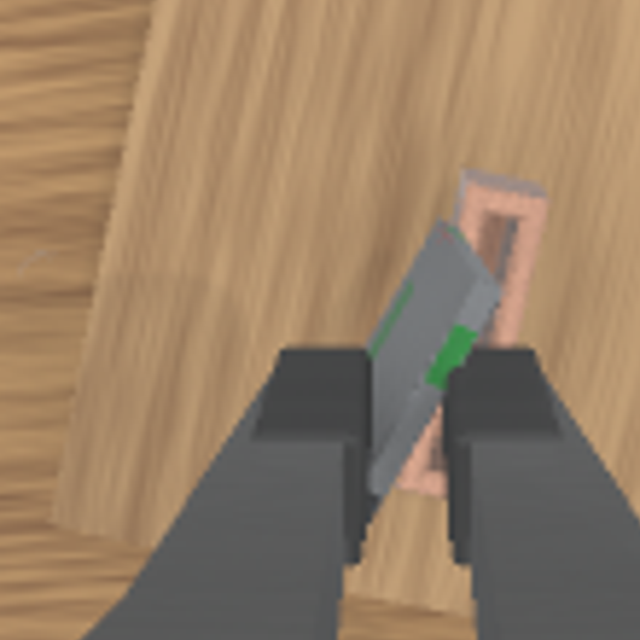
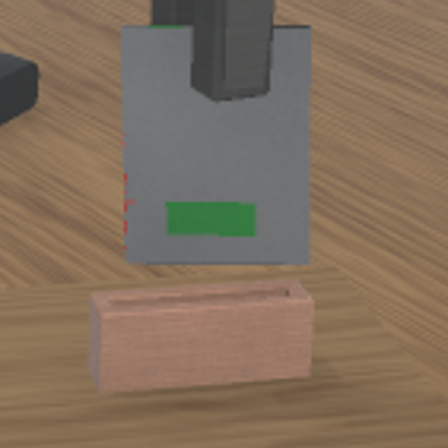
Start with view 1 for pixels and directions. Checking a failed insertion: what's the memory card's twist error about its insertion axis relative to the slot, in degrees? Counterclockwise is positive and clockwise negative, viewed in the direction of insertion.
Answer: -17°
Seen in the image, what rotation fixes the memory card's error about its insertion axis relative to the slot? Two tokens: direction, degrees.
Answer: anticlockwise 17
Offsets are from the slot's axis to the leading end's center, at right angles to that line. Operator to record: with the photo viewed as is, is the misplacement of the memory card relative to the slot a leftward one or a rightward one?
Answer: Leftward
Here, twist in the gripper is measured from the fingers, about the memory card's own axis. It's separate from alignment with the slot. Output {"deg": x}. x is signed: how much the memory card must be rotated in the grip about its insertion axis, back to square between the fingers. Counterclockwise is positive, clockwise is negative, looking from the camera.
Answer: {"deg": 29}
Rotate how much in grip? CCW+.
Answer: +29°
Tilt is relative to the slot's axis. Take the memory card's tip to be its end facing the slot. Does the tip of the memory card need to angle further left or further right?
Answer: Further right
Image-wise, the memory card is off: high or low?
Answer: High
